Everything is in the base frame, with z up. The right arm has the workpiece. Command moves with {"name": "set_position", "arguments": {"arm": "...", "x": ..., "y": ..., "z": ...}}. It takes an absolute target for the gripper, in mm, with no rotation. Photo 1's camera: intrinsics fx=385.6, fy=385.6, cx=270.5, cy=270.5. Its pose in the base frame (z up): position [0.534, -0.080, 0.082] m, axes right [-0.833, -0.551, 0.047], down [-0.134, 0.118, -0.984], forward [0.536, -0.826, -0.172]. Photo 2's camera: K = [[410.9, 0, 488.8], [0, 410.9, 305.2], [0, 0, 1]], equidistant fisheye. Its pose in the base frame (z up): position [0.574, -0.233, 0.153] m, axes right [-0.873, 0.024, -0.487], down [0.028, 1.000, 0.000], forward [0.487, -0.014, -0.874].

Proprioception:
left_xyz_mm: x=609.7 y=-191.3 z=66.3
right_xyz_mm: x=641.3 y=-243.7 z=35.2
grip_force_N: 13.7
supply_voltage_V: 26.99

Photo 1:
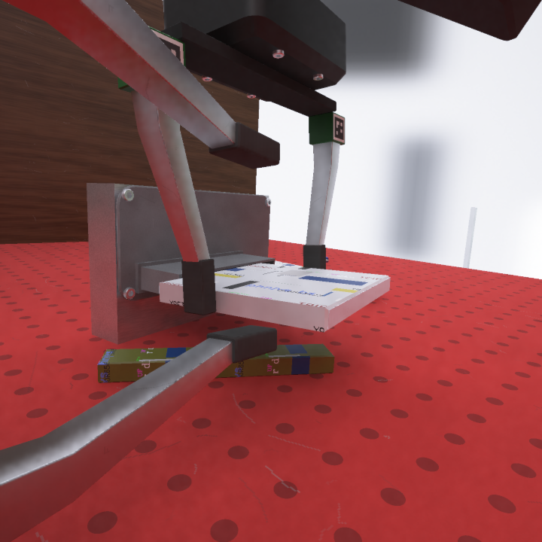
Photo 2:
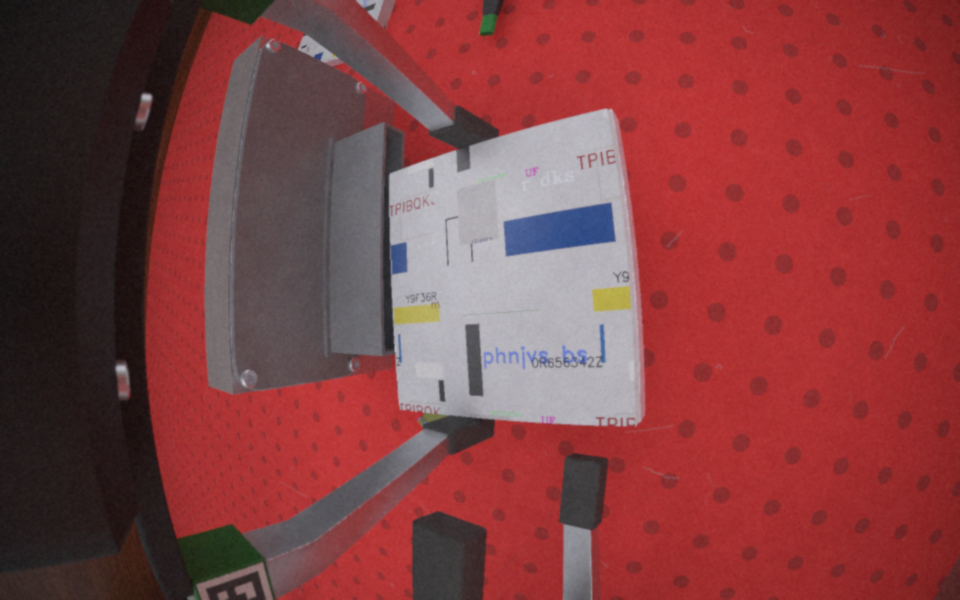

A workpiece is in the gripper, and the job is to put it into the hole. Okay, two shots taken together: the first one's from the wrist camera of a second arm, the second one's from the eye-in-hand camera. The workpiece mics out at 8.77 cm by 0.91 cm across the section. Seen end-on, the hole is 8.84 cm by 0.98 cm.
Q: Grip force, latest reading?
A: 13.7 N
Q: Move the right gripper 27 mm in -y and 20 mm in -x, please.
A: {"name": "set_position", "arguments": {"arm": "right", "x": 621.3, "y": -270.7, "z": 35.2}}
